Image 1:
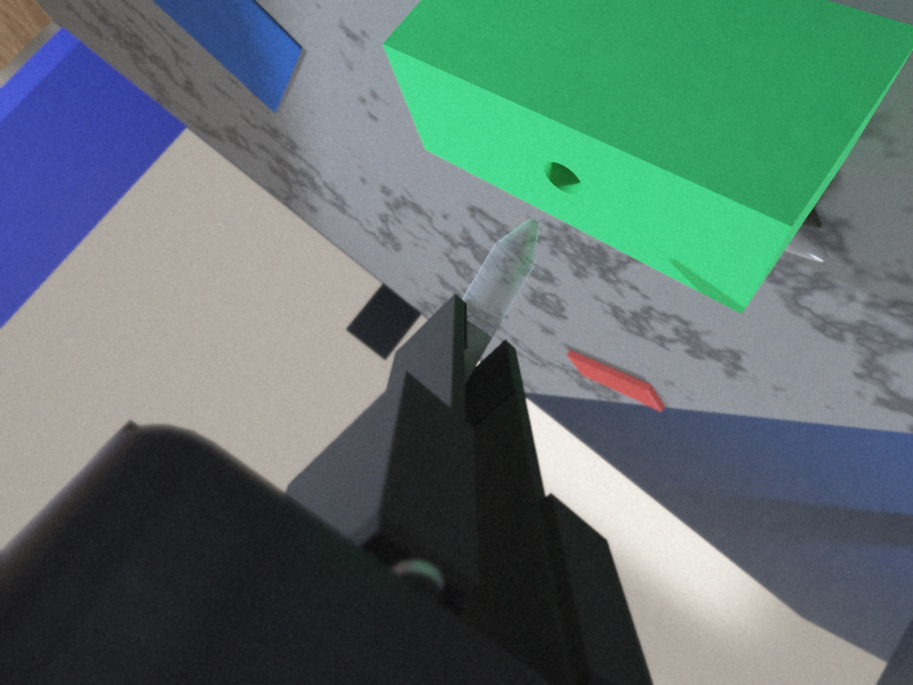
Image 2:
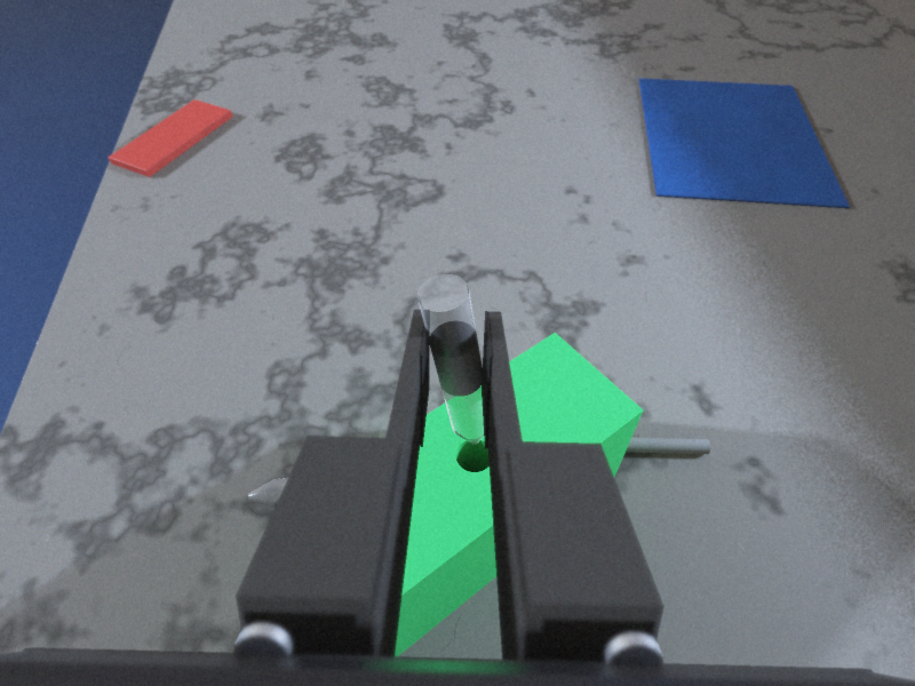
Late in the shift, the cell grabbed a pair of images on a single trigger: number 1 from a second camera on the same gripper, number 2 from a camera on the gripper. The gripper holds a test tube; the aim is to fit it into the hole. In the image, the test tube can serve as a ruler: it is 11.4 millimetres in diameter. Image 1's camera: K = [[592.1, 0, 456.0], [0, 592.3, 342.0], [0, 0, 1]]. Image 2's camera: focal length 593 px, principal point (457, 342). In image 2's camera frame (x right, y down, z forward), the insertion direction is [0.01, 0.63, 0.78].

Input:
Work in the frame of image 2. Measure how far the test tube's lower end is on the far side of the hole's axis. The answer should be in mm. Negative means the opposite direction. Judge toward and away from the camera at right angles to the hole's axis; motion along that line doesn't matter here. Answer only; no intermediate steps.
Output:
-3.5

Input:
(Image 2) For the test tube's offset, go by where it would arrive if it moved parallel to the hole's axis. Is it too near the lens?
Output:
Yes

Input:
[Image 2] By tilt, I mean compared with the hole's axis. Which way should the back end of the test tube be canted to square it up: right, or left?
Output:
It should be canted right.

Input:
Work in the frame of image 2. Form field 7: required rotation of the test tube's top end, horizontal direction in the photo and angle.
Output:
Right, 7°
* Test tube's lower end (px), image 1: (534, 222)
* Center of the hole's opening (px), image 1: (563, 178)
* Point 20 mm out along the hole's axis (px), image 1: (519, 235)
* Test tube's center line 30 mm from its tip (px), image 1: (475, 321)
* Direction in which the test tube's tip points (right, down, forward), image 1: [0.51, -0.85, 0.12]
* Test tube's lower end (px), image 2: (474, 440)
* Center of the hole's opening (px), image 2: (474, 455)
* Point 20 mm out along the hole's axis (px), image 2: (475, 422)
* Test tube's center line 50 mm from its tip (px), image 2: (451, 332)
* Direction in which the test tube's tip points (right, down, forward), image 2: [0.13, 0.63, 0.76]
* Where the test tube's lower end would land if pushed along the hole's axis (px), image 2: (474, 465)
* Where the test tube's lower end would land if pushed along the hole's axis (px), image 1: (569, 175)

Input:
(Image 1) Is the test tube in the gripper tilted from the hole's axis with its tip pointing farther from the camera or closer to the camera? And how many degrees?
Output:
Closer, 2°

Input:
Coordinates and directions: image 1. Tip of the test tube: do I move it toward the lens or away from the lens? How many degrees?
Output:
Away from the lens, 2°
